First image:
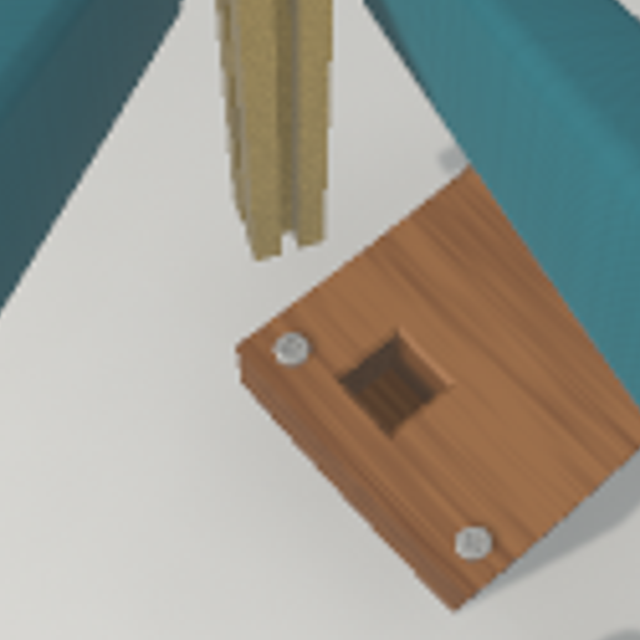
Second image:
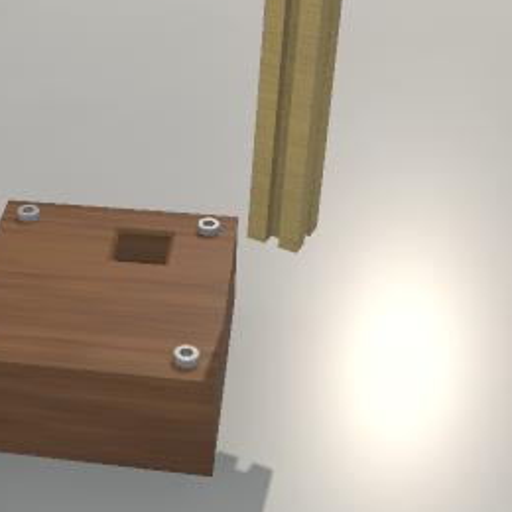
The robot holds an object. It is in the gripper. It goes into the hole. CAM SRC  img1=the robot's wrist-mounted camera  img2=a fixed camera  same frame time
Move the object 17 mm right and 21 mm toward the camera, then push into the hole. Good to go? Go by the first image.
Not yet. Swing the object's top 2 degrees toward the camera, pivoting on its tip. Twist it 21 degrees counterclockwise, as seen from its top. Then make that move, and push it straight in.
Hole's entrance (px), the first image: (394, 381)
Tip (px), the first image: (278, 221)
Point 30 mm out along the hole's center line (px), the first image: (408, 319)
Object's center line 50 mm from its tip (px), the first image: (273, 45)
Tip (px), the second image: (282, 232)
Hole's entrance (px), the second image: (141, 245)
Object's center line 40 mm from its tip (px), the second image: (299, 42)
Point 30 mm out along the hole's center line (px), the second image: (140, 111)
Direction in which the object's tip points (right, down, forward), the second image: [0.03, 0.85, 0.52]
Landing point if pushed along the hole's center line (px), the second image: (280, 262)
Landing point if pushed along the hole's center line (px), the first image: (279, 238)
